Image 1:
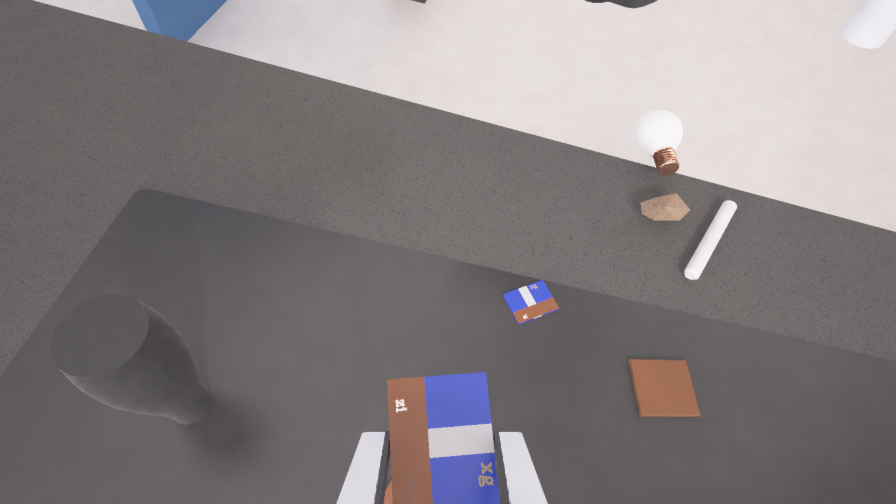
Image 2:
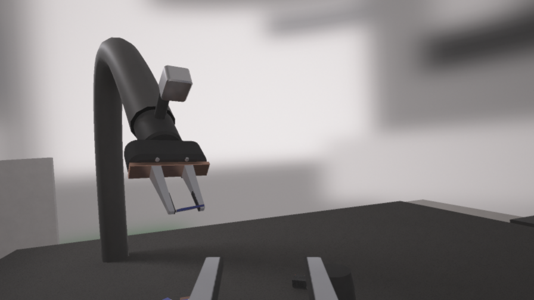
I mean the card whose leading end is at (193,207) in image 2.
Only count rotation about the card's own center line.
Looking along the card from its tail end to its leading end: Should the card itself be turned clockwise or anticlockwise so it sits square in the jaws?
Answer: anticlockwise
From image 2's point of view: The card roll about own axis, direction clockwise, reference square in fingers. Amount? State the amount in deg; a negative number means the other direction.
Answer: -4
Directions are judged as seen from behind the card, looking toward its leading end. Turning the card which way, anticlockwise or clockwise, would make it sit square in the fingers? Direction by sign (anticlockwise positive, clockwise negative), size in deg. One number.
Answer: 4
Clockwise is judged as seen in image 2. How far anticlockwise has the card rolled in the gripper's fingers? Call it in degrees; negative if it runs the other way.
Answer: 4
